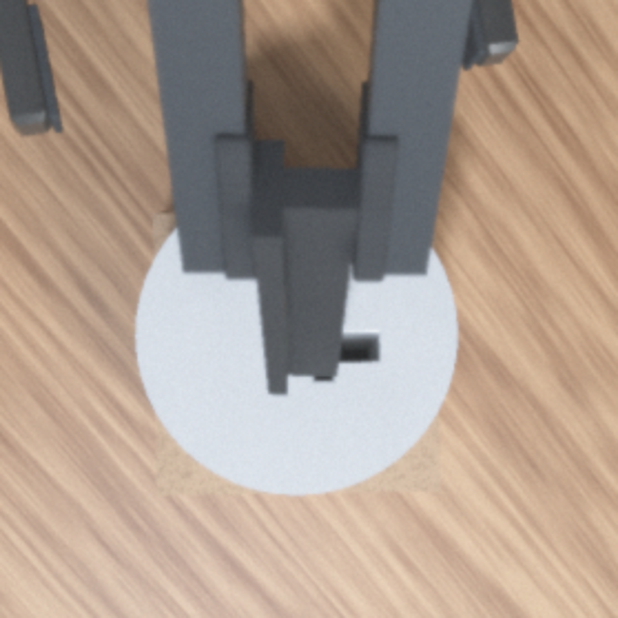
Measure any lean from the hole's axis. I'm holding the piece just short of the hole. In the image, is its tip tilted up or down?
Down
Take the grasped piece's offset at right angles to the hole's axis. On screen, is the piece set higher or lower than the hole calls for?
lower
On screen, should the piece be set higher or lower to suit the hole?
higher
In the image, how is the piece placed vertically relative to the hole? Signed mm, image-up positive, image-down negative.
-4.7 mm
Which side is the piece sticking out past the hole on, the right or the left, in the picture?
left
